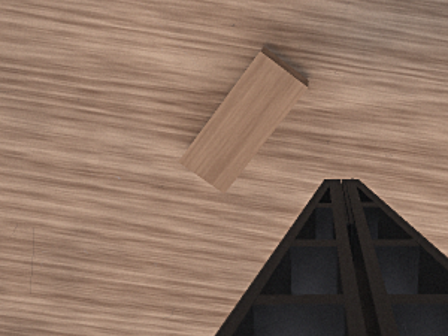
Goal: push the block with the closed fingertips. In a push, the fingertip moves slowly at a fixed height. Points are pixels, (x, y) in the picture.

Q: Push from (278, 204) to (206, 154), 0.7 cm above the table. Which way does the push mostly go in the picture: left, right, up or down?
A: left

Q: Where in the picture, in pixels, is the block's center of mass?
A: (244, 120)

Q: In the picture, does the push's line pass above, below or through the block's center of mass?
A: Below it

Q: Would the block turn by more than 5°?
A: Yes
